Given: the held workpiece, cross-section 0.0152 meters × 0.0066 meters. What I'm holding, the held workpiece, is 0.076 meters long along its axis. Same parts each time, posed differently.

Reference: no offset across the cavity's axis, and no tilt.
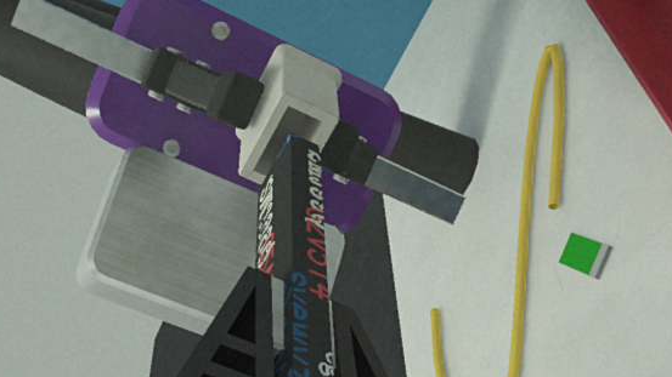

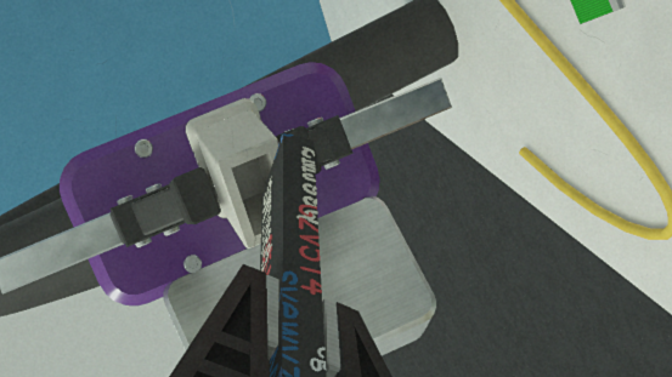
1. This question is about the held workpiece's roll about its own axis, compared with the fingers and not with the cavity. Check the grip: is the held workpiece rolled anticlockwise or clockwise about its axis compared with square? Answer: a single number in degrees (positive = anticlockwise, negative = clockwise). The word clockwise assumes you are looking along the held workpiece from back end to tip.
10
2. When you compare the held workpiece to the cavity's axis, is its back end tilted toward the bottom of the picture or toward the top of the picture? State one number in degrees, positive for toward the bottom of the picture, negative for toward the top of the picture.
6
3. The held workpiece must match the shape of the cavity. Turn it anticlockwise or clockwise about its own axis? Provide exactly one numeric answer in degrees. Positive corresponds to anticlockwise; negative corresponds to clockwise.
32
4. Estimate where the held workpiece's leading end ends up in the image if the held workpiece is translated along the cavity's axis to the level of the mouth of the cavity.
(284, 163)
